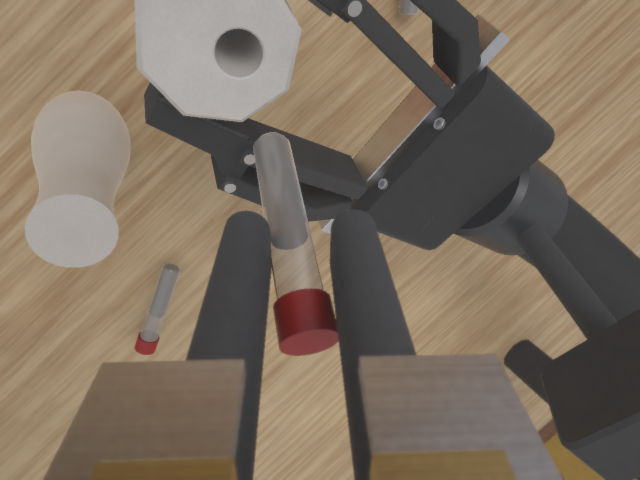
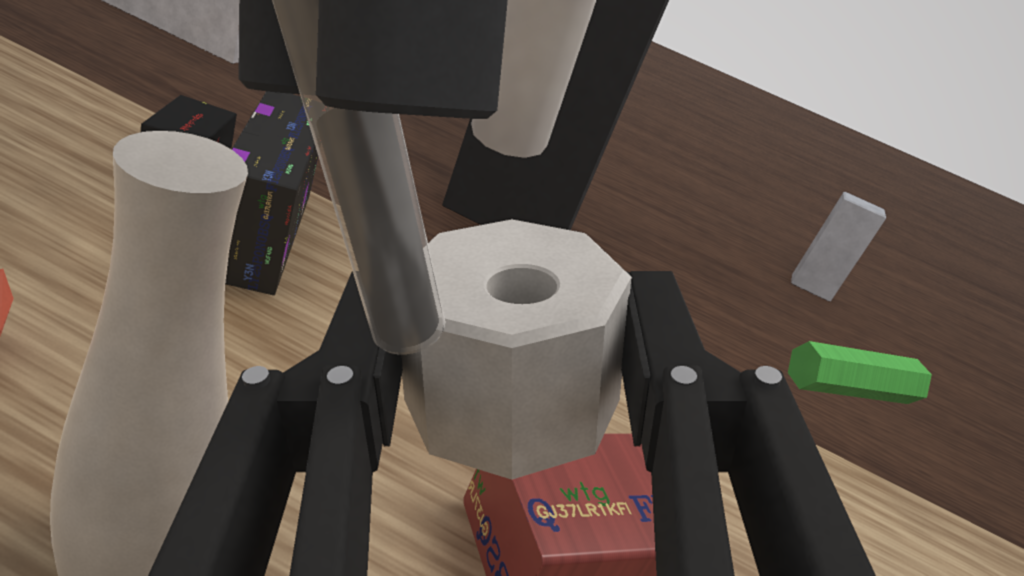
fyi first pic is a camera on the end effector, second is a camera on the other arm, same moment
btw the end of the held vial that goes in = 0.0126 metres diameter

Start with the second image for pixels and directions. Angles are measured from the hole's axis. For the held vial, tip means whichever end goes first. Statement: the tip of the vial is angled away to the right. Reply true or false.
true
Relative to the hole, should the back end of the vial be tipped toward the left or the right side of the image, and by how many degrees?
Toward the right side, 7 degrees
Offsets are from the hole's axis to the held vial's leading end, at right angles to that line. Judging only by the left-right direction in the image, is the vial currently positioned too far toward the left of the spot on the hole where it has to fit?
Yes
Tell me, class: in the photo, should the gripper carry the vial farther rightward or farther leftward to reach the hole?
It should carry it farther rightward.
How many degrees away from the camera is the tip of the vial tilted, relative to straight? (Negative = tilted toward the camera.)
3°
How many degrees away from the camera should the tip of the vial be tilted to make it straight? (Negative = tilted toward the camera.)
-3°
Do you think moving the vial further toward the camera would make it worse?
Yes
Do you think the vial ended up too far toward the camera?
Yes
